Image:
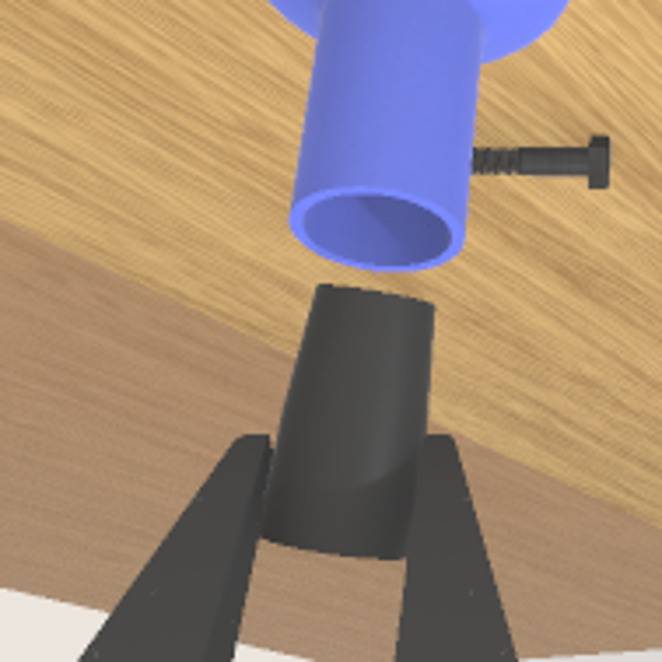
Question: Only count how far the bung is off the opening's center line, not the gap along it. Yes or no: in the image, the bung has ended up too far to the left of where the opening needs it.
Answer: No

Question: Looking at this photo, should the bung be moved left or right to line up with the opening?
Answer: It should be moved left.

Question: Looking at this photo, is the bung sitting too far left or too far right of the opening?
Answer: It's sitting too far right.

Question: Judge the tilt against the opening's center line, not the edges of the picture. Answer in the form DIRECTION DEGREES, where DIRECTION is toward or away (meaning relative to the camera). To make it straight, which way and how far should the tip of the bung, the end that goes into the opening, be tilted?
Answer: away 21

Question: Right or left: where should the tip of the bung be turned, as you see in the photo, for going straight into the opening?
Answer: left

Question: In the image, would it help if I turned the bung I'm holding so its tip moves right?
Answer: No
